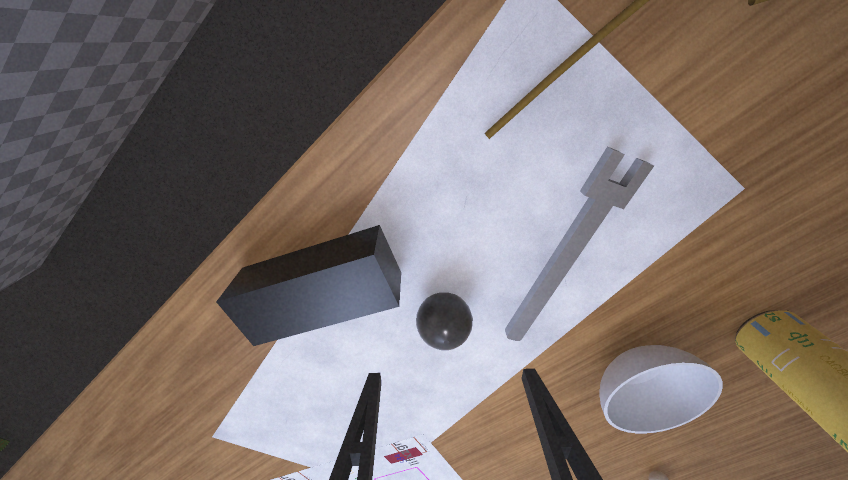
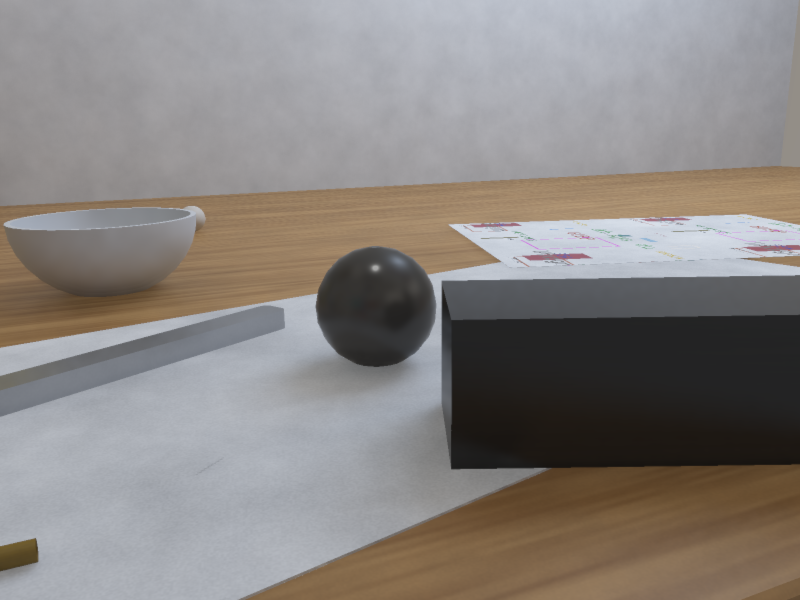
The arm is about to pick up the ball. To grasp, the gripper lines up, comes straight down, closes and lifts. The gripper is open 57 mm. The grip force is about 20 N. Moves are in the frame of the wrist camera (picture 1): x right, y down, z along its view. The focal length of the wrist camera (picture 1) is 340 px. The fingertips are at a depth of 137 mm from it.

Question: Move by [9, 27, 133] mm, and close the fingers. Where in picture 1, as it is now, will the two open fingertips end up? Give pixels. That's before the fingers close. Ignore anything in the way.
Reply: [413, 344] and [484, 342]

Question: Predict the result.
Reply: It slips out of the fingers as they lift.

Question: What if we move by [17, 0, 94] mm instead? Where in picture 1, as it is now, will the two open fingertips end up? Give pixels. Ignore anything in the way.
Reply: [424, 321] and [508, 319]

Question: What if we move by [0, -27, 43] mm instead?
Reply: [391, 292] and [498, 290]

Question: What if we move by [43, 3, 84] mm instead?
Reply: [464, 329] and [551, 327]

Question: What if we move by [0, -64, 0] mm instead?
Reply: [381, 218] and [522, 215]
